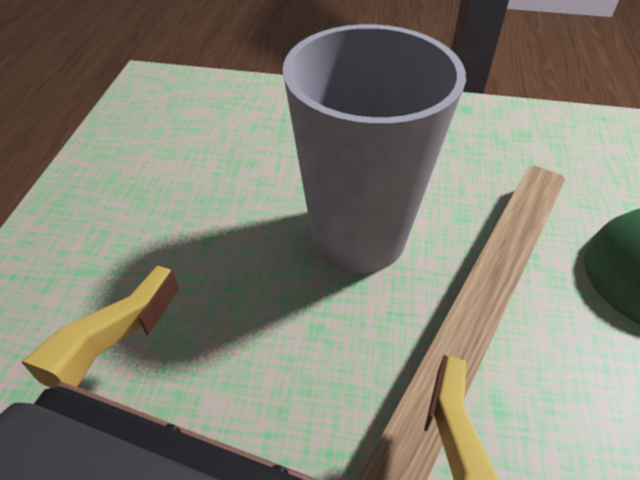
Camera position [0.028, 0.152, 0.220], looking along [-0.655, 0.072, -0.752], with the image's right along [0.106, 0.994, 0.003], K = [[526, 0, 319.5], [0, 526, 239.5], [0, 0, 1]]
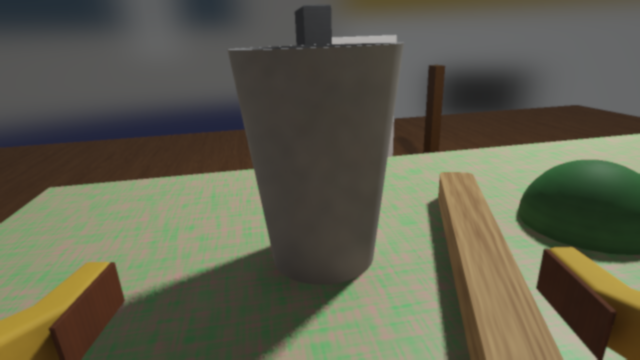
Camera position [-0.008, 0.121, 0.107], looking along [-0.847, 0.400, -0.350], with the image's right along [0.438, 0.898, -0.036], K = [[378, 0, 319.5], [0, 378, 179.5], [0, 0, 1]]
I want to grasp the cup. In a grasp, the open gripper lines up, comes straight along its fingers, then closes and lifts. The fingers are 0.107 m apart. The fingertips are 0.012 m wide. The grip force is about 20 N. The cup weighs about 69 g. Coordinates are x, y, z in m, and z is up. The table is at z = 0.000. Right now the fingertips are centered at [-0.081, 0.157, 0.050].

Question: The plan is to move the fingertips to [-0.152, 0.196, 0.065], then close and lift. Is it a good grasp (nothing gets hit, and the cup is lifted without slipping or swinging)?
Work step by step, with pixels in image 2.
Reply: Open fingertips: [210, 143] and [453, 134]
Their height above the table: 0.065 m
Way in: clear.
The fingers overlap it by 0.023 m from their tips.
Width at the pads: 0.061 m
Once gripped, the pads press on it about 20° from head-on.
Weight: about 69 g
Center of mass: [320, 164]
The pads can hold that.
Answer: Yes.

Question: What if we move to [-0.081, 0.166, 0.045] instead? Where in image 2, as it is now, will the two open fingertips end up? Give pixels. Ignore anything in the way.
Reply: [161, 288] and [557, 276]
